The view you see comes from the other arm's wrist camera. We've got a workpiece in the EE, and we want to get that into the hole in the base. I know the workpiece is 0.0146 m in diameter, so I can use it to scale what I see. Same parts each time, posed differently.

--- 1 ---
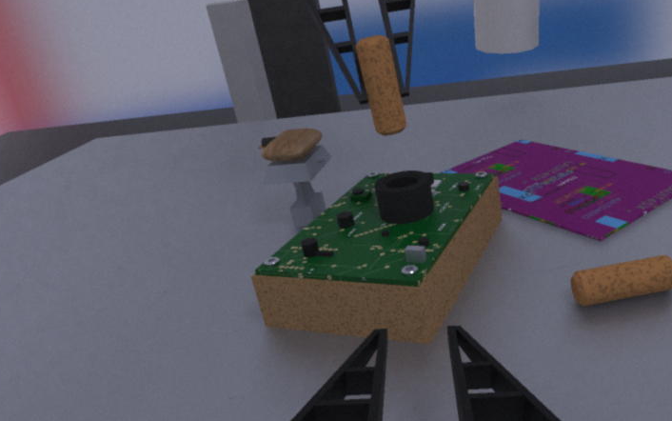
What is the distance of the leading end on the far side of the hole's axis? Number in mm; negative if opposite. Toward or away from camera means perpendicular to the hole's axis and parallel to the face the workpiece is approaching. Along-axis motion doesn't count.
-1.7

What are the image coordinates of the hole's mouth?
(401, 180)

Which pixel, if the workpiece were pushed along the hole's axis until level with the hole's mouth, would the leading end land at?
(400, 181)

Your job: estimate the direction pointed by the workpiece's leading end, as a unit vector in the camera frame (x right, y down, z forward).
[0.18, 0.90, 0.39]

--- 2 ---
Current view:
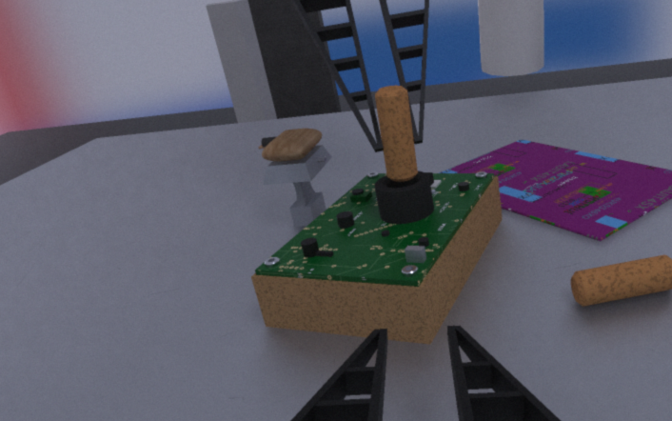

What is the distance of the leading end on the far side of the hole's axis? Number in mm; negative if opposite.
-2.7

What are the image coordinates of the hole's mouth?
(401, 180)

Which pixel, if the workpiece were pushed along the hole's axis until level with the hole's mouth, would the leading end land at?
(403, 182)

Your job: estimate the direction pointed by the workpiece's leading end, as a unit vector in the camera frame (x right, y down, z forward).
[0.10, 0.91, 0.41]

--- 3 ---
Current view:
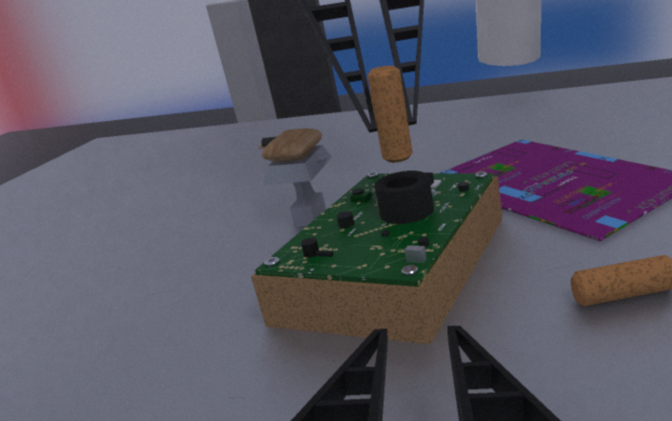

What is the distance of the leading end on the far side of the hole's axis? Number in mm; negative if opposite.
0.0

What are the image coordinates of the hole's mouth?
(401, 180)

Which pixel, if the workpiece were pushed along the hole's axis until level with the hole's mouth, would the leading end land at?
(401, 180)

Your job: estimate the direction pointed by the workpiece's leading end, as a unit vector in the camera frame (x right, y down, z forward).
[0.13, 0.91, 0.39]

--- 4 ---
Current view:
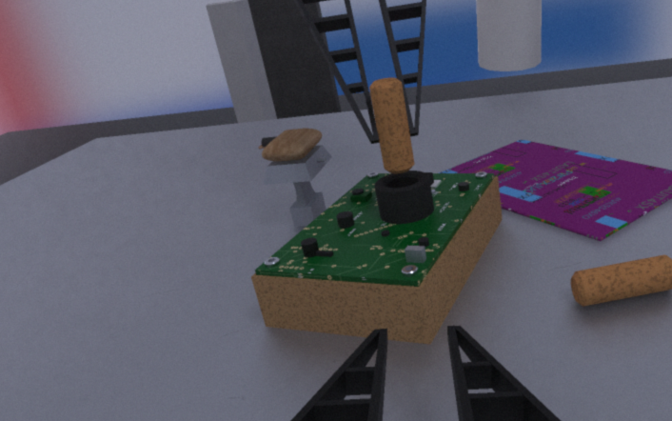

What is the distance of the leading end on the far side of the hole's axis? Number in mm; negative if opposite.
-0.2

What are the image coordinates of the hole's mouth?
(401, 180)

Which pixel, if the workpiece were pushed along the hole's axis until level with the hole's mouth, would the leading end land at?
(401, 180)

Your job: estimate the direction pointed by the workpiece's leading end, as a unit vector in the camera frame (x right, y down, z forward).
[0.13, 0.91, 0.39]

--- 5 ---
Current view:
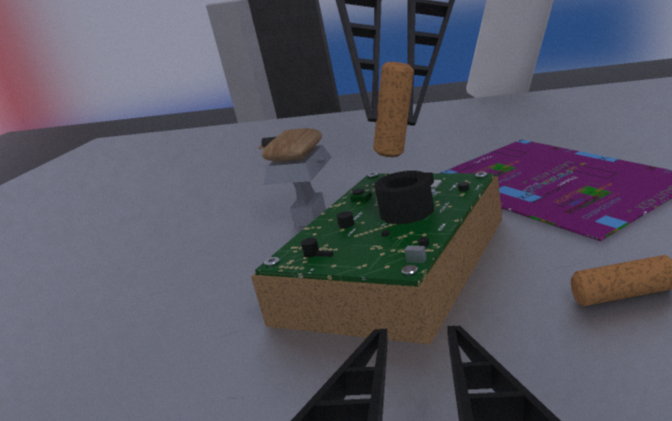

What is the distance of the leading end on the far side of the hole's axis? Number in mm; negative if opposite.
4.8

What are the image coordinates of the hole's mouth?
(401, 180)

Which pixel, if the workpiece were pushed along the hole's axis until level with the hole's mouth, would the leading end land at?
(392, 178)

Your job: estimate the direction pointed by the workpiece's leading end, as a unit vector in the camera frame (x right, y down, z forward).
[-0.14, 0.93, 0.34]

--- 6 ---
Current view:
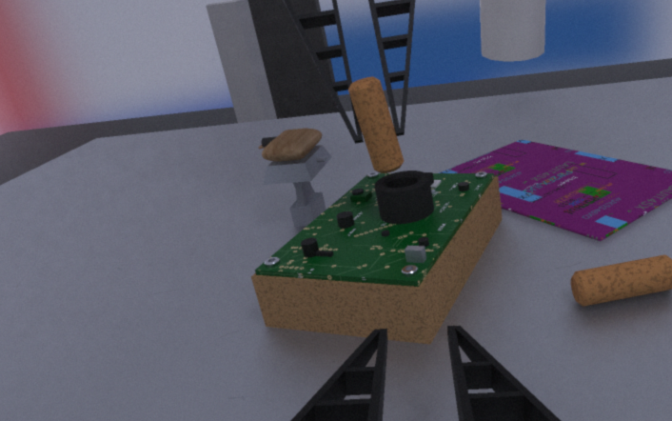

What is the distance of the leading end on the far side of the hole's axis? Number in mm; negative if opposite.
-2.9

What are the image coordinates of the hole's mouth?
(401, 180)

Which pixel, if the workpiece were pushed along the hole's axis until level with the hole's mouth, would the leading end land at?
(392, 184)

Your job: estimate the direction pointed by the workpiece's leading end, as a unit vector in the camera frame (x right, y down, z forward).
[0.25, 0.88, 0.40]

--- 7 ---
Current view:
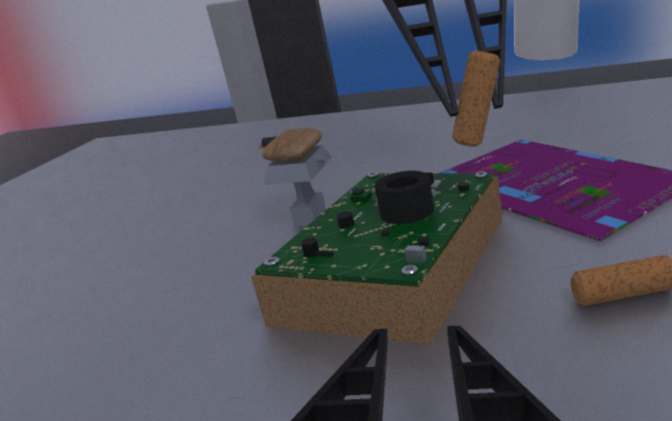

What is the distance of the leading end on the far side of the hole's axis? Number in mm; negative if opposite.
2.9

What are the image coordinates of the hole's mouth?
(401, 180)

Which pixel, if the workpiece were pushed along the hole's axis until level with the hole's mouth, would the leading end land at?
(469, 168)

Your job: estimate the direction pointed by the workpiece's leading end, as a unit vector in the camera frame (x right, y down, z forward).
[-0.19, 0.93, 0.31]
